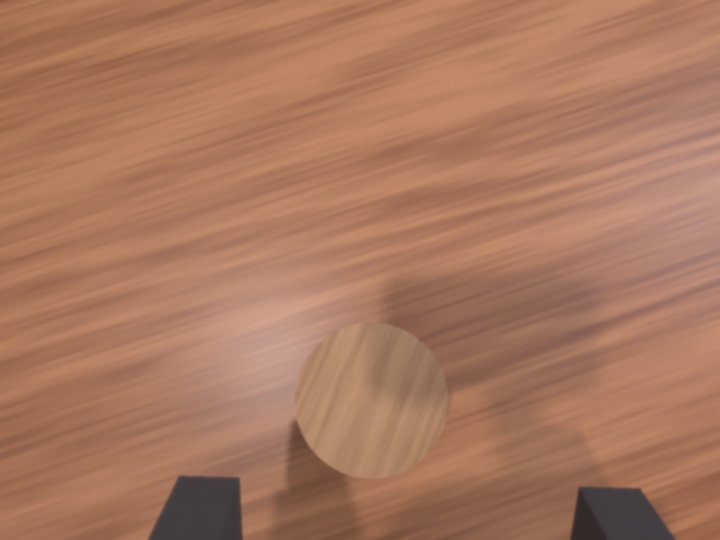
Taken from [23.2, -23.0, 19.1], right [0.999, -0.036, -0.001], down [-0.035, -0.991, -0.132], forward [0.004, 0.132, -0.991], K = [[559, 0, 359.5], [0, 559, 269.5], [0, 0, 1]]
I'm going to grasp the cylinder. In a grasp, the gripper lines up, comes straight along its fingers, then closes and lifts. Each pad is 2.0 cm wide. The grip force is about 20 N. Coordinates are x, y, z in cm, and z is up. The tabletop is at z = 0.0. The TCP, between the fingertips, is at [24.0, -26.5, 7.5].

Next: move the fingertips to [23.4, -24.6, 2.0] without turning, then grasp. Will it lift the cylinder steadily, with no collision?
Yes

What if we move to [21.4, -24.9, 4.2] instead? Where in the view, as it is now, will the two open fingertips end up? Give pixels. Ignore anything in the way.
[169, 416] and [418, 423]

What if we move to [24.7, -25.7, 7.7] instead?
[277, 474] and [607, 483]
